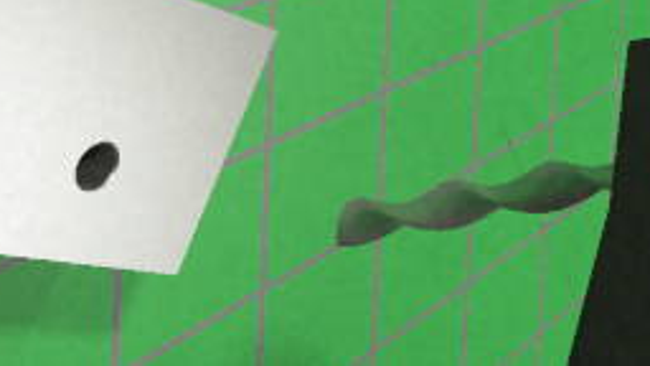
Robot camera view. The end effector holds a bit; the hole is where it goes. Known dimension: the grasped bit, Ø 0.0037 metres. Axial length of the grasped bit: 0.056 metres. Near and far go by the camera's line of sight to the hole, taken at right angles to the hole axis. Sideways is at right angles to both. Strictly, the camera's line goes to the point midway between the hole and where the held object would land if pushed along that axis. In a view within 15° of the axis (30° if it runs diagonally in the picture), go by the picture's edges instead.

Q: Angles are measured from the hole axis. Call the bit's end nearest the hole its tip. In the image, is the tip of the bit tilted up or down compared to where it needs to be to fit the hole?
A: down
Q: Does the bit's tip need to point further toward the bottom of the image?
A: No
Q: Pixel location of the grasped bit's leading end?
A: (344, 223)
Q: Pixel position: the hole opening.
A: (97, 166)
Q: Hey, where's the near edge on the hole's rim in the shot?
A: (80, 161)
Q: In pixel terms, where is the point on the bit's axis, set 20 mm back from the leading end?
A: (554, 185)
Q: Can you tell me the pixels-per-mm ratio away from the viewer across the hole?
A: 8.9
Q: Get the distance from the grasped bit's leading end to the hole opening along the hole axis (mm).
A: 30 mm
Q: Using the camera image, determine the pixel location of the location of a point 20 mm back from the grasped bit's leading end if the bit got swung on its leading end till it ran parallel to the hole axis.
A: (545, 283)
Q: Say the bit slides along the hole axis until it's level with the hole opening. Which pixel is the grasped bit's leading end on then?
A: (104, 152)
